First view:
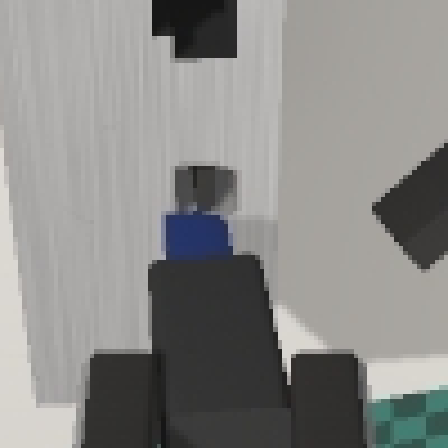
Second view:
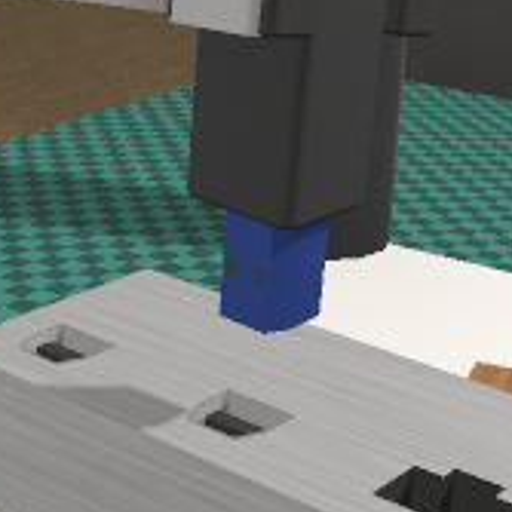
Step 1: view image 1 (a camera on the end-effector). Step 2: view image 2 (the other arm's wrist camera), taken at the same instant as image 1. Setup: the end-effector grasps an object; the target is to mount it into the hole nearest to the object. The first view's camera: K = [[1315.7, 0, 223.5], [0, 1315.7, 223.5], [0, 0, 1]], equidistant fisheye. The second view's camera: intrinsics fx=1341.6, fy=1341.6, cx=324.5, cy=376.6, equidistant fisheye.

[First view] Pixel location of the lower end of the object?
(195, 238)
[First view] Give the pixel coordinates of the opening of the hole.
(206, 192)
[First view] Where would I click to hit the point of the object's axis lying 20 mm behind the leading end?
(212, 348)
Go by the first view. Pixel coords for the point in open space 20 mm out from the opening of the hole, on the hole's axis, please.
(223, 297)
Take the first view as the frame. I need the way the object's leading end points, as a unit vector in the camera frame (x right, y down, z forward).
[-0.11, -0.56, 0.82]
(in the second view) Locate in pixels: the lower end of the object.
(264, 315)
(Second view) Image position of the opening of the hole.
(235, 415)
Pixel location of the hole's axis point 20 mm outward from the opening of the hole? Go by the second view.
(242, 228)
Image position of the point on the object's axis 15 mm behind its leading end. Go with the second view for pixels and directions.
(277, 170)
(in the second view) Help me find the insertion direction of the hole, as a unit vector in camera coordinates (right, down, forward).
[-0.06, 0.90, 0.42]
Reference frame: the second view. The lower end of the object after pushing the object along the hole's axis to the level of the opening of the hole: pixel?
(260, 412)
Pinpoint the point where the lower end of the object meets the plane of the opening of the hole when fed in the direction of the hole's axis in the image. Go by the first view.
(187, 185)
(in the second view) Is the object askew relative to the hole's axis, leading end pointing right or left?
left
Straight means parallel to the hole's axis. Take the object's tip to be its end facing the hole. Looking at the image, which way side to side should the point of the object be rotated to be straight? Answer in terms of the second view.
Right
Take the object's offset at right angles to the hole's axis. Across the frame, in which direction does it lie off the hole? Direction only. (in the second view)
right
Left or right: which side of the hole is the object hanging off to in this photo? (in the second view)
right
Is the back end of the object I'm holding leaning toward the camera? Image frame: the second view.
Yes.
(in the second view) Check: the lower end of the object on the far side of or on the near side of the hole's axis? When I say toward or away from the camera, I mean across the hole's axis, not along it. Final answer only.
far side
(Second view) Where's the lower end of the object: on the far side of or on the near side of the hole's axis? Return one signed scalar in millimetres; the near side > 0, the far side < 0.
-1.0
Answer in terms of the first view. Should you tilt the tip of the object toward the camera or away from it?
toward
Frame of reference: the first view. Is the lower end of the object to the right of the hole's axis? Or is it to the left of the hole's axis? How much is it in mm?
2.1 mm left
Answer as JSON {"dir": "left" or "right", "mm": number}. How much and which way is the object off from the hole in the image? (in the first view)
{"dir": "left", "mm": 2.1}
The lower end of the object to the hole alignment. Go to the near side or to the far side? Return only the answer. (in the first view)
far side
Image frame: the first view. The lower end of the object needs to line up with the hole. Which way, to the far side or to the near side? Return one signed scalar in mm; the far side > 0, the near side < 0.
1.6
